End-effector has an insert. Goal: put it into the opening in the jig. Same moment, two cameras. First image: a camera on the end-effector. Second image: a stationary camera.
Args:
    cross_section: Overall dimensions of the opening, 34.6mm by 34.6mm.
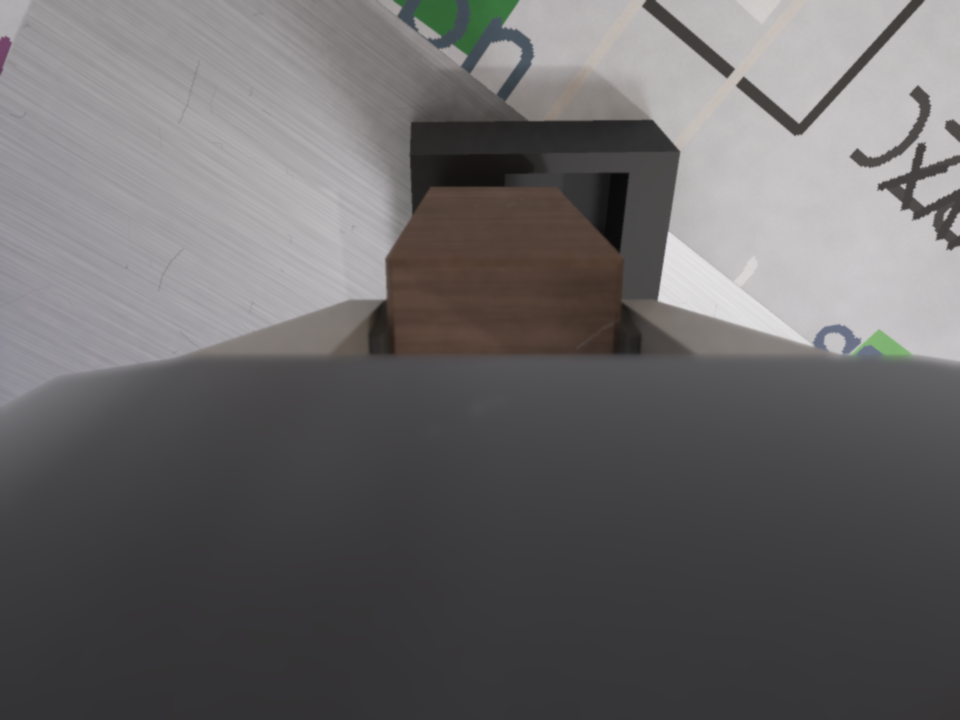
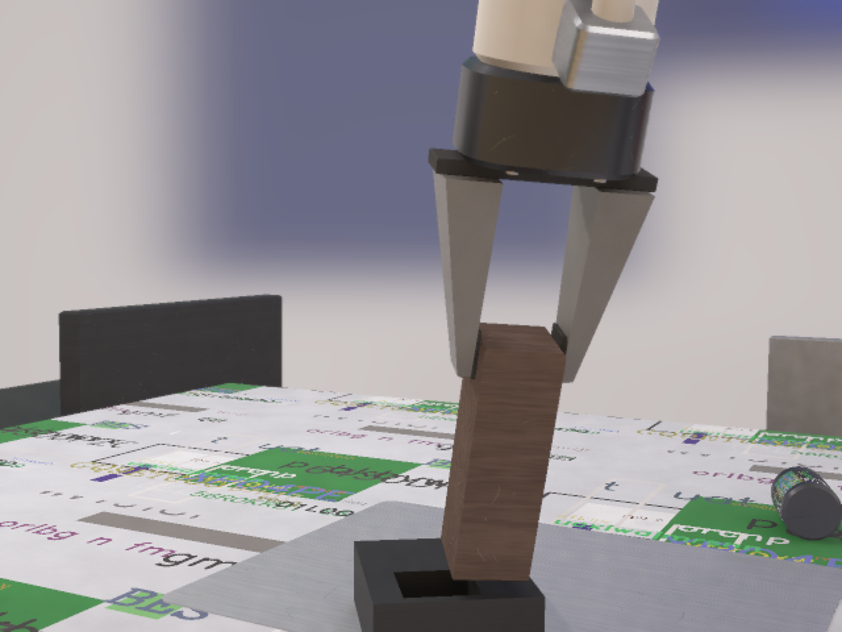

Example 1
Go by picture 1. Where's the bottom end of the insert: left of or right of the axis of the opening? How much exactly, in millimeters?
20 mm left
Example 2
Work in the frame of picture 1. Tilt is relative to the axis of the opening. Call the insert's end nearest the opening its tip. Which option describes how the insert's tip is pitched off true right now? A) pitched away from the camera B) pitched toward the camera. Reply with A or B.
A
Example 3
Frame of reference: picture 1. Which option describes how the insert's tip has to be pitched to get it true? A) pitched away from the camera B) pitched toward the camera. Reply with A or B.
B
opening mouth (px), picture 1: [563, 231]
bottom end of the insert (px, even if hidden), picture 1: [493, 248]
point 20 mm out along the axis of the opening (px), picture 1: [574, 262]
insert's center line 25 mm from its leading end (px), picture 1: [494, 266]
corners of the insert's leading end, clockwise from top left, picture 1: [435, 190], [551, 190], [548, 303], [437, 303]
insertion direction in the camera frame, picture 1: [-0.07, -0.55, 0.84]
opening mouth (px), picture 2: [436, 583]
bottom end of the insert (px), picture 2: [483, 560]
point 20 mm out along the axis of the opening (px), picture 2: [437, 538]
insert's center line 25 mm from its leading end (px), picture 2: [490, 511]
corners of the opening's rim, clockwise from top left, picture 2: [393, 572], [467, 569], [483, 594], [403, 598]
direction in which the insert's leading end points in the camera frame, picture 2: [-0.11, 0.94, 0.32]
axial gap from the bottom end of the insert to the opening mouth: 9 mm
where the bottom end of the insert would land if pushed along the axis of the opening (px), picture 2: [482, 580]
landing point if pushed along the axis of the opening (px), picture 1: [490, 234]
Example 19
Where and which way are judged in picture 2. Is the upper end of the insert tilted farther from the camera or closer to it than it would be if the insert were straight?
closer
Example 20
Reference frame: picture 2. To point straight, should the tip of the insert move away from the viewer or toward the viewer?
toward
